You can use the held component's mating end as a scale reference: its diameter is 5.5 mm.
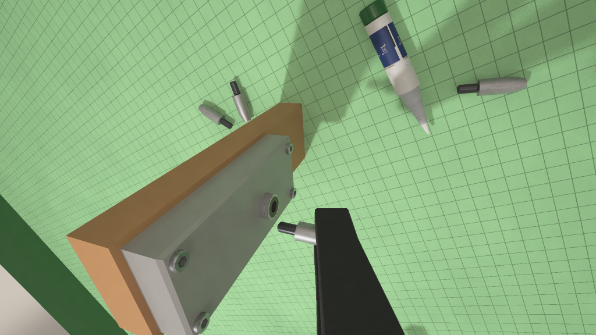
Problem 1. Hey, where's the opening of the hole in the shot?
[273, 206]

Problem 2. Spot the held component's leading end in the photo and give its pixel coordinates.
[278, 226]

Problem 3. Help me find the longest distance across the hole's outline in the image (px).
12 px

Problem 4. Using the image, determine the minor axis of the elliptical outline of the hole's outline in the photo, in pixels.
5 px

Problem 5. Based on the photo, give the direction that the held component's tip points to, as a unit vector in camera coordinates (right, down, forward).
[-0.93, -0.13, 0.35]

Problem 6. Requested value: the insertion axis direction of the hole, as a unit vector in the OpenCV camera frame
[-0.93, -0.11, 0.34]

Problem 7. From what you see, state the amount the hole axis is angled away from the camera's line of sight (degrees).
66°

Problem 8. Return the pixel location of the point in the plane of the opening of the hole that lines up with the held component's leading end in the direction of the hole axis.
[276, 225]

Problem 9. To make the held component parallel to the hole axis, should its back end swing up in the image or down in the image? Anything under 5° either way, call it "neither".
neither

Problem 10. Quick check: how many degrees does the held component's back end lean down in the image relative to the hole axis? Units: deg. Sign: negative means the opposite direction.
1

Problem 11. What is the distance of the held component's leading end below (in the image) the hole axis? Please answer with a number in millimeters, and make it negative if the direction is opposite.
9.2

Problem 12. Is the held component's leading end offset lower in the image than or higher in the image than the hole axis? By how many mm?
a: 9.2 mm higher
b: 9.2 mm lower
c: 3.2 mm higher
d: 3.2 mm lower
b

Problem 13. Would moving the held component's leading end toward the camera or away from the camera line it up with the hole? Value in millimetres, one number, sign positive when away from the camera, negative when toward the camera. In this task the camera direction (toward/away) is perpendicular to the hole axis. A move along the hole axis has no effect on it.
-7.8

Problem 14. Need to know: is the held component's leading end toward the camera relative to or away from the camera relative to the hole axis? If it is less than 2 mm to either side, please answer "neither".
away
